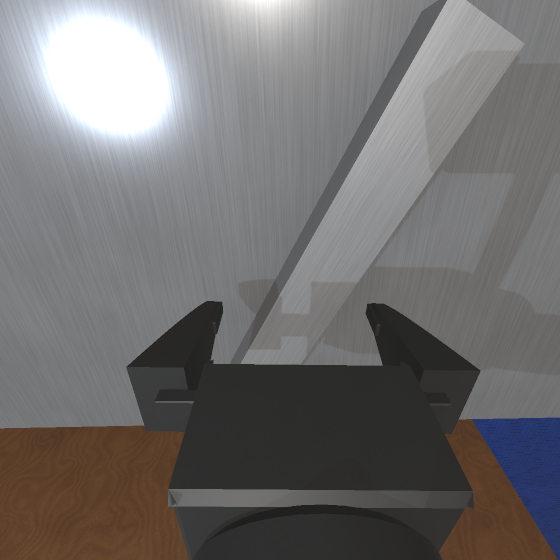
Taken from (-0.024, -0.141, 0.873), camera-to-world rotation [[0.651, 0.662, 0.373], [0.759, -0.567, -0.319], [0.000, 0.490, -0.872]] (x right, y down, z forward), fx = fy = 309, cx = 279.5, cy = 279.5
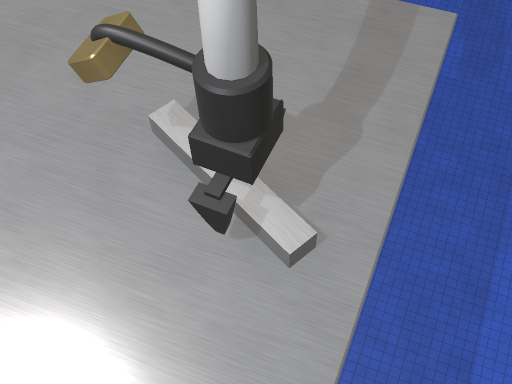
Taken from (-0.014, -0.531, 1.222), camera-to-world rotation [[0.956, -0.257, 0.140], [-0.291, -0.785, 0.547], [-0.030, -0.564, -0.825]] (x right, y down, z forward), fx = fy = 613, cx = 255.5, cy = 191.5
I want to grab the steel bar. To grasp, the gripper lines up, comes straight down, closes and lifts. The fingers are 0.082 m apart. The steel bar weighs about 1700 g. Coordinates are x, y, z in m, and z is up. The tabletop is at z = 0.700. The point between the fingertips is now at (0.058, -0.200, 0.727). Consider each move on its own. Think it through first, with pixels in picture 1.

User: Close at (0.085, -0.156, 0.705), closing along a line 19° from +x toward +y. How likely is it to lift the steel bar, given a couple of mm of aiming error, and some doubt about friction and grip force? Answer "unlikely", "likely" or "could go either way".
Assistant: Open fingertips: (321, 245) and (426, 304)
Their height above the table: 0.005 m
Way in: a finger hits the steel bar at (327, 255).
Answer: unlikely

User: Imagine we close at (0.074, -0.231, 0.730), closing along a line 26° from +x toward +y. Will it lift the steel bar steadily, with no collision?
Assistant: Open fingertips: (208, 334) and (332, 374)
Their height above the table: 0.030 m
Way in: clear.
Between the pads: nothing. They close 0.003 m short of it.
Answer: No.
